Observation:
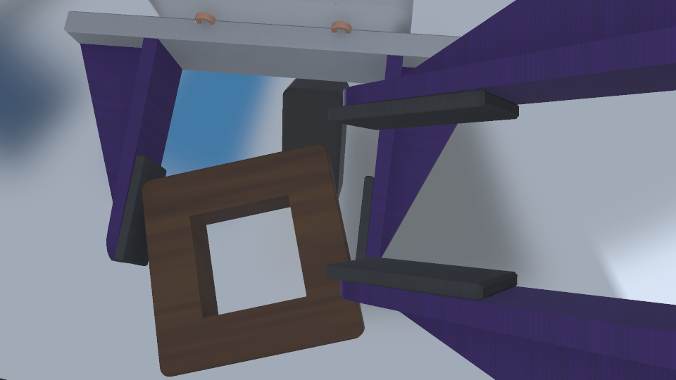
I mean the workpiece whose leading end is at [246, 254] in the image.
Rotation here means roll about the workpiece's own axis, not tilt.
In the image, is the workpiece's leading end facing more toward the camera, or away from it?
Toward
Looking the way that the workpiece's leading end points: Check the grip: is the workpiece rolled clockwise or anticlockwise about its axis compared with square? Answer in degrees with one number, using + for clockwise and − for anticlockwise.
+18
